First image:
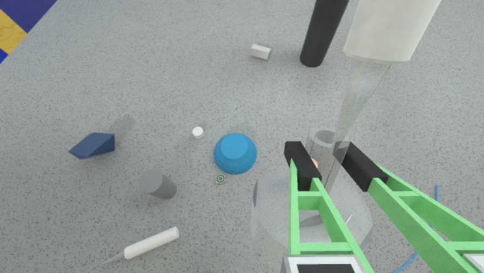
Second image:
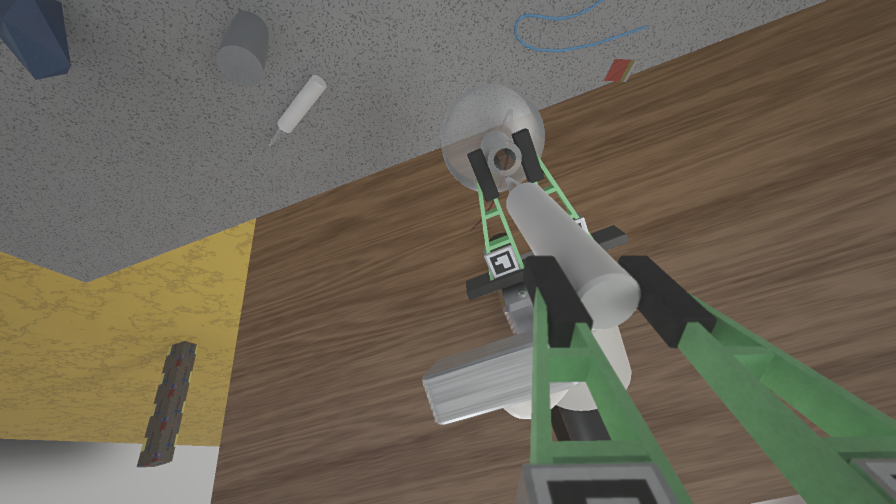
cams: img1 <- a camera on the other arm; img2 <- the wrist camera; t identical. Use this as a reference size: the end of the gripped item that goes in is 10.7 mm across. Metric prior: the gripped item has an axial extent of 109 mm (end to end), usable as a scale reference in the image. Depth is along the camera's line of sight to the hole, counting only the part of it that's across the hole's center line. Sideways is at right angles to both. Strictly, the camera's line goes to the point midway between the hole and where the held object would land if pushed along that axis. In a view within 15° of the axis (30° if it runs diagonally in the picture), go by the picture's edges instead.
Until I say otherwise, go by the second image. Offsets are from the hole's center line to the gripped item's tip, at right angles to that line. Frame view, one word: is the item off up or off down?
down
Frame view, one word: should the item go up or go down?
up
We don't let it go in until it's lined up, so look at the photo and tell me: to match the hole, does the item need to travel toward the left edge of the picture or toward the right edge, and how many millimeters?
Toward the left edge, 2.1 mm
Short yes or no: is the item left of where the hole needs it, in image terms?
No
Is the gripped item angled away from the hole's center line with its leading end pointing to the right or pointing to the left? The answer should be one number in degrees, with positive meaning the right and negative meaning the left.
-3
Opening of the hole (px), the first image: (328, 136)
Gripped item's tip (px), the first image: (333, 149)
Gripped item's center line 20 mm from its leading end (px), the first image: (353, 103)
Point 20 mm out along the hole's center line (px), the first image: (342, 93)
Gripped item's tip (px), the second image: (507, 178)
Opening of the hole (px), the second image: (504, 159)
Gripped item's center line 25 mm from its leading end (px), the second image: (519, 193)
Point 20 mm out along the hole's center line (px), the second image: (512, 169)
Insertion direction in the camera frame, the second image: [-0.02, -0.47, 0.88]
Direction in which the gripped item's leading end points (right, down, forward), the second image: [-0.07, -0.47, 0.88]
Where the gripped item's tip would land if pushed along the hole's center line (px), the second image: (507, 178)
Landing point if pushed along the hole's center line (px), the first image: (333, 150)
